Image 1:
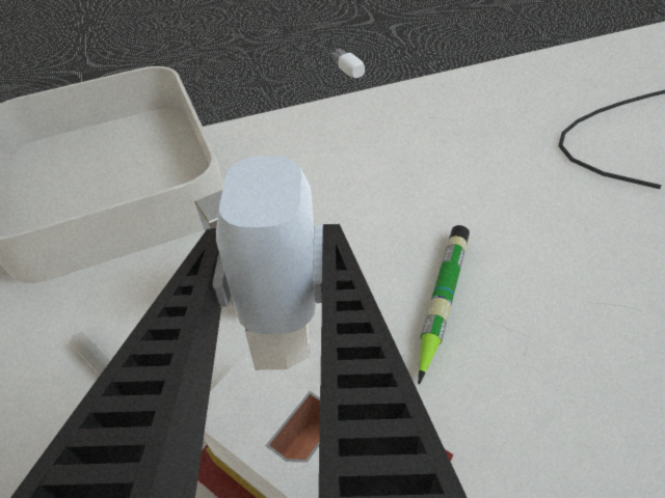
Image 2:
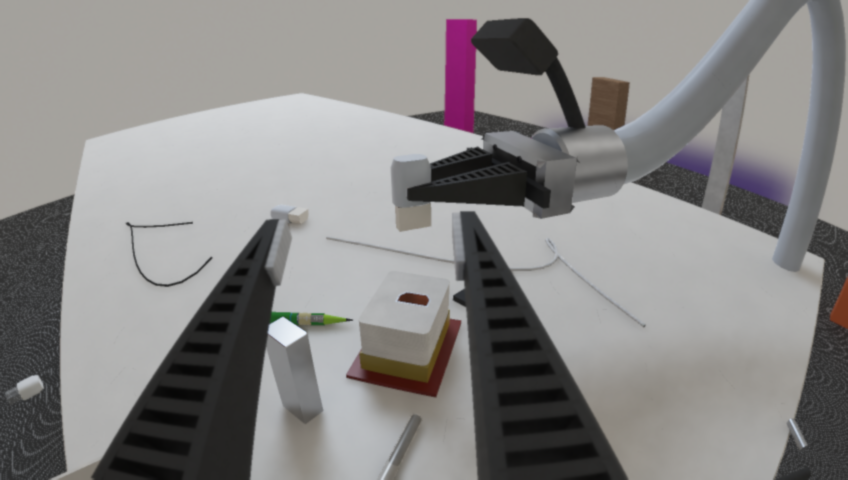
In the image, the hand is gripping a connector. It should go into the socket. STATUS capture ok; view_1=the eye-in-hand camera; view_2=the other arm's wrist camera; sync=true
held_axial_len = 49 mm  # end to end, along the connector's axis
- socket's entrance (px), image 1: (305, 429)
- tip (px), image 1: (284, 331)
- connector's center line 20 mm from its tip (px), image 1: (277, 284)
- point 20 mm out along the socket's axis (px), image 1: (299, 404)
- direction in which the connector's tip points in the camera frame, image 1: [0.01, 0.68, 0.73]
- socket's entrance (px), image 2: (414, 298)
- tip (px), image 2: (412, 225)
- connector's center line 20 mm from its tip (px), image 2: (411, 198)
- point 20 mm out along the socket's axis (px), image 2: (414, 276)
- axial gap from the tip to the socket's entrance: 62.0 mm
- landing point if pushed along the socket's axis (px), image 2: (412, 298)
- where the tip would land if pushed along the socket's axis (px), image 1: (306, 427)
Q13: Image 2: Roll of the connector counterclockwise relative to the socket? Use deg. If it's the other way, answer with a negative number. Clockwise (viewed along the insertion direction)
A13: 37
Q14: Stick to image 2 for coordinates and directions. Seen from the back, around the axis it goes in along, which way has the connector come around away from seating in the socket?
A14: Counterclockwise
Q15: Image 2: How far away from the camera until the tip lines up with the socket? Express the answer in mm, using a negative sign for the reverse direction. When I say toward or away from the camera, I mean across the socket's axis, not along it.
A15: -0.3
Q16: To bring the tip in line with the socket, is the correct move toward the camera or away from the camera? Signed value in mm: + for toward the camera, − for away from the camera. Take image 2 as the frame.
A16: 0.3
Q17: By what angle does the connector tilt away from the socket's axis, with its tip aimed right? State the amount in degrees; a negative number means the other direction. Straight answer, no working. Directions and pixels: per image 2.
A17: 1
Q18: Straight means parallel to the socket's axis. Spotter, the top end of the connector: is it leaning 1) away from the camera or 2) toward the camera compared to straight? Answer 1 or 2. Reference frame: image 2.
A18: 1
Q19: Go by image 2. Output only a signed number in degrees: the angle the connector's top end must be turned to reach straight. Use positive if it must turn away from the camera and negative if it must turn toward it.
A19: -2
